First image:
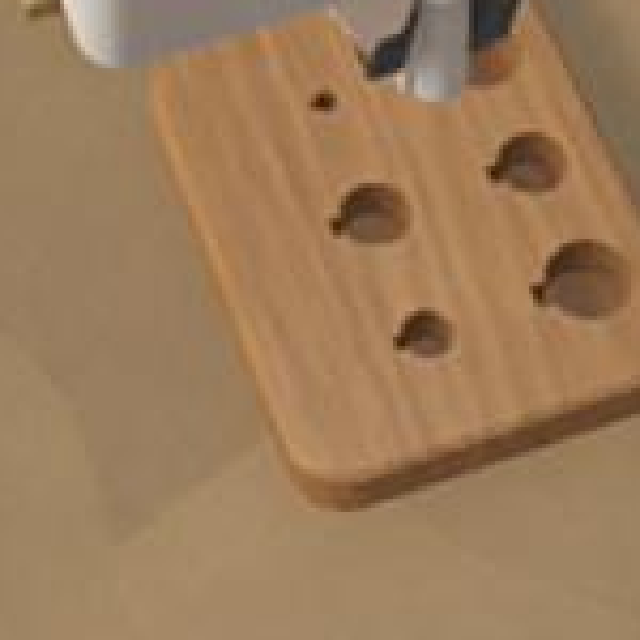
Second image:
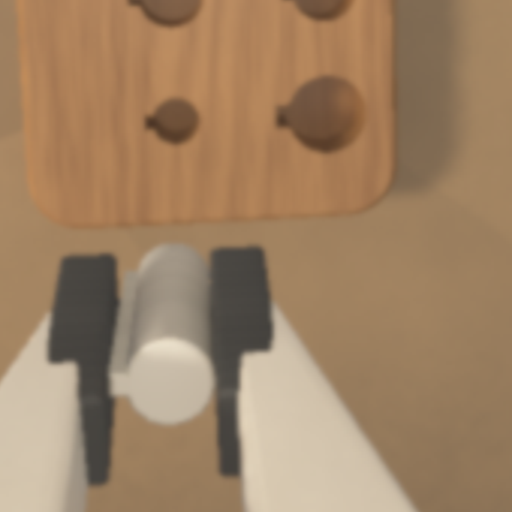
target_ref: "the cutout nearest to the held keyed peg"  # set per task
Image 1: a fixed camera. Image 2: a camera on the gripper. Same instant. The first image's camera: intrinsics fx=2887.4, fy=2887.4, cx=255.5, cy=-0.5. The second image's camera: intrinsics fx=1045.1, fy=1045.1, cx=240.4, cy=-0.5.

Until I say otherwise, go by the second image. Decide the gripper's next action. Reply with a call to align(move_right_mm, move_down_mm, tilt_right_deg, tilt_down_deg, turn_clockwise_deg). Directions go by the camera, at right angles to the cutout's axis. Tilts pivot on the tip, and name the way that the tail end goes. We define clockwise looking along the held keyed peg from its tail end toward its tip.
align(-0.1, 0.2, 0, 0, 0)
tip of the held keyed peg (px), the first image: [437, 78]
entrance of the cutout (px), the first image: [427, 333]
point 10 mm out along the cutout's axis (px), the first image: [428, 305]
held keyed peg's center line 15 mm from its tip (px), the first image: [438, 22]
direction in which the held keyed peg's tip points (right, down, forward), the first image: [0.04, 0.57, 0.82]
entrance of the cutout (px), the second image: [176, 121]
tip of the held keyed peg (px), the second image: [173, 277]
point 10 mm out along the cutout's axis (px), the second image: [176, 134]
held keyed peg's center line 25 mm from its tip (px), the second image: [170, 375]
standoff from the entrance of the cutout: 80.1 mm
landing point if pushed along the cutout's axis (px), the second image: [176, 120]
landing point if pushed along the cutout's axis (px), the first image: [427, 331]
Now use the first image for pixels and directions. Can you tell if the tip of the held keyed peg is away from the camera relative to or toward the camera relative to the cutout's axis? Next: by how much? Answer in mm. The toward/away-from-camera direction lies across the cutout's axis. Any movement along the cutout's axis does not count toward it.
away, 0.2 mm
